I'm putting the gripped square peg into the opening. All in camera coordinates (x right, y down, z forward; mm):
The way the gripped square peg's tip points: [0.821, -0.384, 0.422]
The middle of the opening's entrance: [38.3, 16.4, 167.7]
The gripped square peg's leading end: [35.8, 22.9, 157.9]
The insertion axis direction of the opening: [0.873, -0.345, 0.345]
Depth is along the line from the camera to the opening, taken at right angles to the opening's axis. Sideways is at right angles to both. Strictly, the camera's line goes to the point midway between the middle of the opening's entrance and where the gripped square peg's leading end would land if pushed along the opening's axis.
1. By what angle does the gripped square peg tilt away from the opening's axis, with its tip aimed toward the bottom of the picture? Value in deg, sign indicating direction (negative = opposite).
-4
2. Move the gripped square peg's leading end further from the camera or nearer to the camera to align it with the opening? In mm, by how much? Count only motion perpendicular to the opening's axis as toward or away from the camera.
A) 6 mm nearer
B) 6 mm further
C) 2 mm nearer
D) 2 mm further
B
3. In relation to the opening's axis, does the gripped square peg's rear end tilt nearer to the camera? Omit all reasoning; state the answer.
Yes
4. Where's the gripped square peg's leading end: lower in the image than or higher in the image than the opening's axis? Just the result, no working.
Lower
